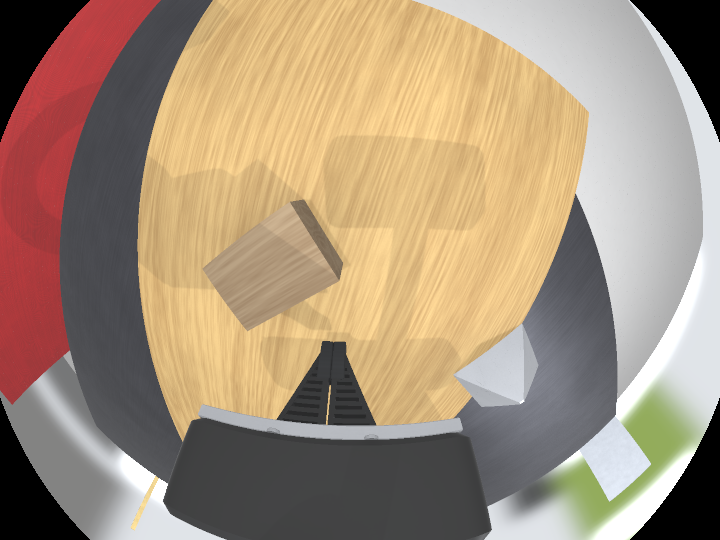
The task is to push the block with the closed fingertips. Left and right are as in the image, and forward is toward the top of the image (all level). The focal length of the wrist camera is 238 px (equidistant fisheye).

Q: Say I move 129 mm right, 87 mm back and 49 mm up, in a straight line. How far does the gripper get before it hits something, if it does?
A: All the way

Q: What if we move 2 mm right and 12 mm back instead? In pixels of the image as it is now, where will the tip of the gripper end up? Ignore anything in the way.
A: (339, 362)
